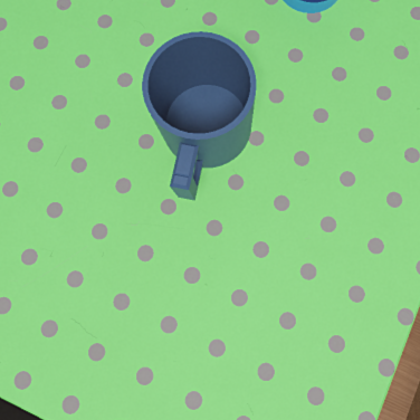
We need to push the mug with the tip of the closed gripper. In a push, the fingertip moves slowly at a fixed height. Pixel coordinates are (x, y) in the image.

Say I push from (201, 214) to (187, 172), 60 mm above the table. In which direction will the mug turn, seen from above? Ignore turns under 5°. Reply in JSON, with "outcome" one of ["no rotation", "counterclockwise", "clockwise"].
{"outcome": "clockwise"}
